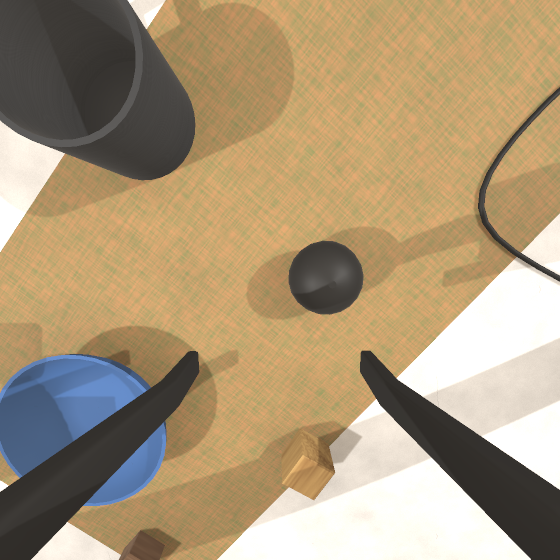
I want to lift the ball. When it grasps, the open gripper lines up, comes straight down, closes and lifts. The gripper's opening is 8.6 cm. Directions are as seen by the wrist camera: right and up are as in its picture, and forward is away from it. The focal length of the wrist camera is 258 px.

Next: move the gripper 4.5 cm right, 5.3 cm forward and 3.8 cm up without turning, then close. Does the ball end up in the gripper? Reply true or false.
true

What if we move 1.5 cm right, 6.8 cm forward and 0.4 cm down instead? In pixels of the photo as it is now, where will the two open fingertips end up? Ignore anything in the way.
(244, 340) and (352, 339)

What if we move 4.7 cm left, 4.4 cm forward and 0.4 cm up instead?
(151, 336) and (274, 336)

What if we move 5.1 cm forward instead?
(220, 340) and (338, 339)
